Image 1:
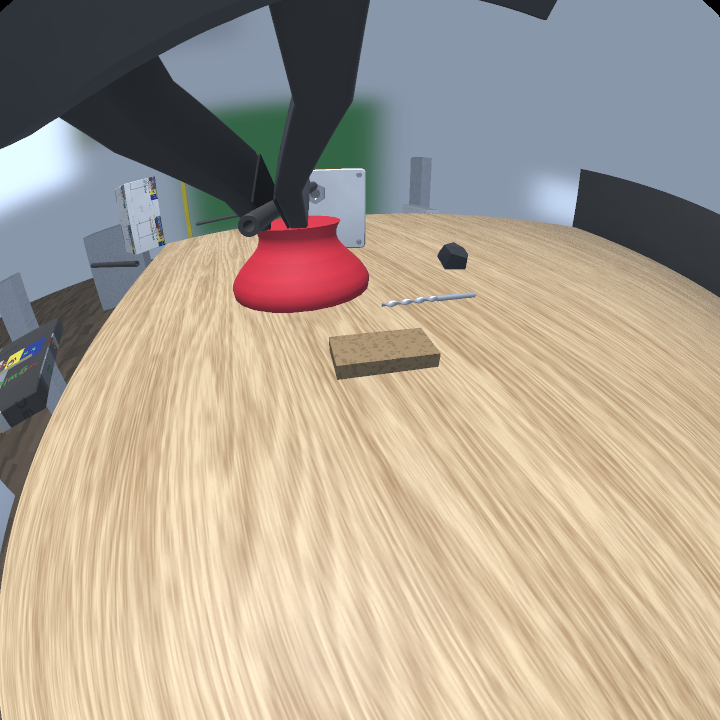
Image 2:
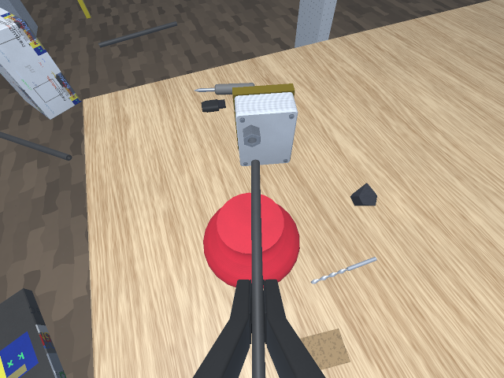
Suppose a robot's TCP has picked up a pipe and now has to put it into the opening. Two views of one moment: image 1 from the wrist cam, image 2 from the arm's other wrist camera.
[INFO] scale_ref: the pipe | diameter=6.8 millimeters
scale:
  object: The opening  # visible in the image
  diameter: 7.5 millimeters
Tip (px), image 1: (312, 186)
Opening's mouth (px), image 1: (315, 194)
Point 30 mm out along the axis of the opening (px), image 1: (313, 196)
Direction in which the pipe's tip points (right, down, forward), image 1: [0.00, -0.61, 0.79]
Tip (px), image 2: (255, 162)
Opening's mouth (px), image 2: (252, 141)
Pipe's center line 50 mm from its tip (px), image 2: (256, 220)
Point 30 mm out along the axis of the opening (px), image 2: (255, 167)
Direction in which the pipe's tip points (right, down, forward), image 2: [-0.01, -0.85, 0.53]
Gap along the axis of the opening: 30.9 mm
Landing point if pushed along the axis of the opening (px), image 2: (252, 134)
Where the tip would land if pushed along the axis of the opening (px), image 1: (315, 184)
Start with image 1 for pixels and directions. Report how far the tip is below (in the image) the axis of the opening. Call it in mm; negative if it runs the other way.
-7.9
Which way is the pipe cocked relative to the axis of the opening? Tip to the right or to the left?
Right
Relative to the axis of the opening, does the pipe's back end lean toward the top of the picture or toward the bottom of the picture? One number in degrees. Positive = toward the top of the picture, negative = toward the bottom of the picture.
-2
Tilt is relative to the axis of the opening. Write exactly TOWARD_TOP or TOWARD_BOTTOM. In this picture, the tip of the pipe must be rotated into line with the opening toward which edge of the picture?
TOWARD_BOTTOM
